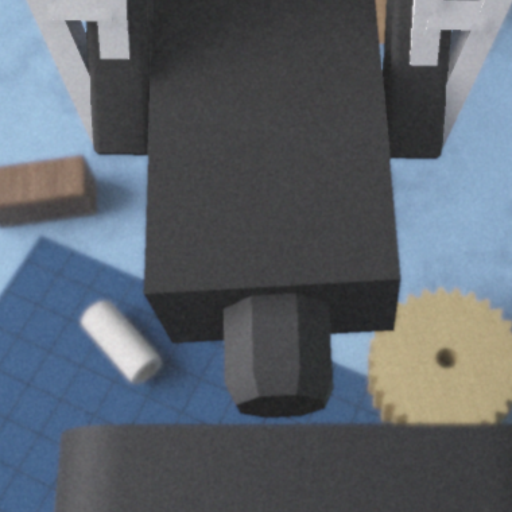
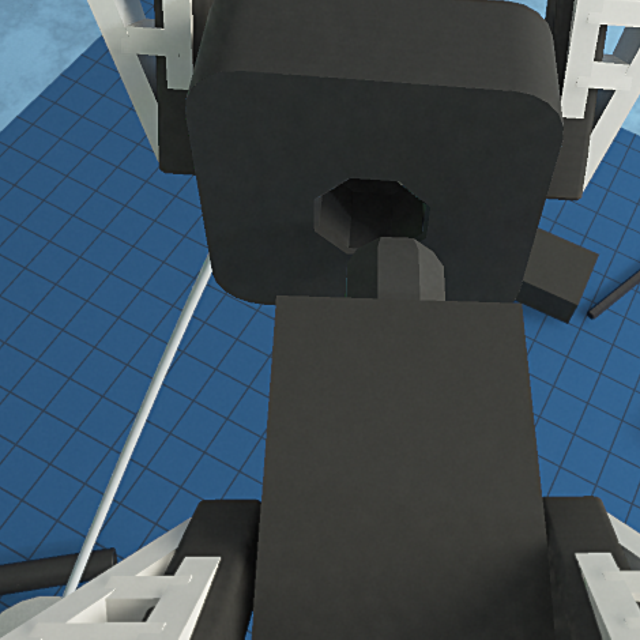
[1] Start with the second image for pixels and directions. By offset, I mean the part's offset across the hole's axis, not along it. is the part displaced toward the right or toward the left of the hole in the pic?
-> toward the right

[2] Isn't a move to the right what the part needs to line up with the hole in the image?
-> No

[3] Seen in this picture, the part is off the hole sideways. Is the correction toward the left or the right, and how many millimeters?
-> Toward the left, 3.0 mm

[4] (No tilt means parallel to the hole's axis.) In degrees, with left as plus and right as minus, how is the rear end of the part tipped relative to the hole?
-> -3°

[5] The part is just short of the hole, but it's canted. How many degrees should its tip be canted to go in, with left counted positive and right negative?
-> -3°

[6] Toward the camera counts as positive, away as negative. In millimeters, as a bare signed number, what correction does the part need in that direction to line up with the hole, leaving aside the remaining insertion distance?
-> 0.9

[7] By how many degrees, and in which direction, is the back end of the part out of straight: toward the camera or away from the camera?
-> 4°, away from the camera
